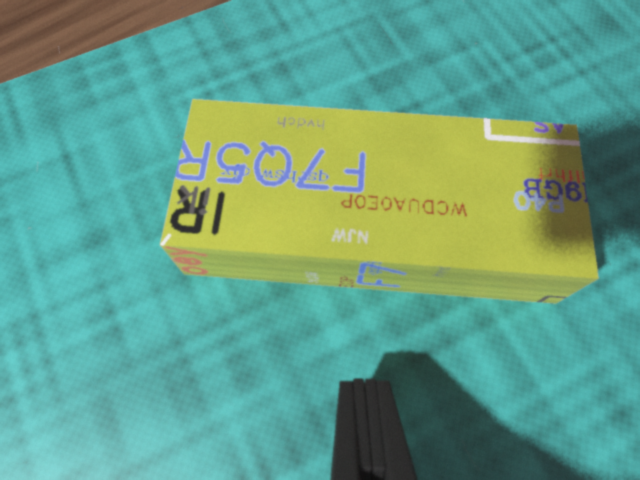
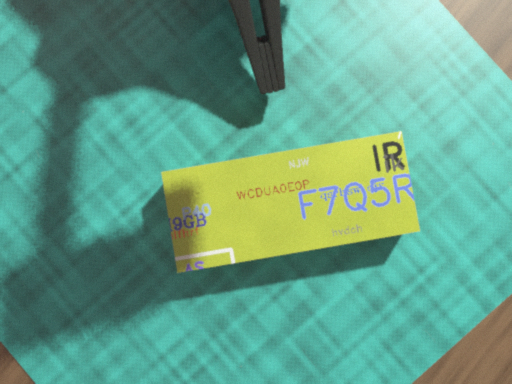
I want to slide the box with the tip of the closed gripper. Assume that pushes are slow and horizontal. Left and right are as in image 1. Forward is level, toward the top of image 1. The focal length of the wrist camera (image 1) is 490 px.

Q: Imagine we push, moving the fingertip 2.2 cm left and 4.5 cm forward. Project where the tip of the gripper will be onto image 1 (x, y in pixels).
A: (278, 221)

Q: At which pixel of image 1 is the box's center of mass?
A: (374, 201)

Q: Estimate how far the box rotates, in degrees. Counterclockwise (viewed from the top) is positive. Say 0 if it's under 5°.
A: -17

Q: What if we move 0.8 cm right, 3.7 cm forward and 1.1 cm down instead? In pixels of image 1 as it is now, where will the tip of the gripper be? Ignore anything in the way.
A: (382, 262)

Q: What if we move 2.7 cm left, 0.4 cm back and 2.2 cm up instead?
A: (233, 408)
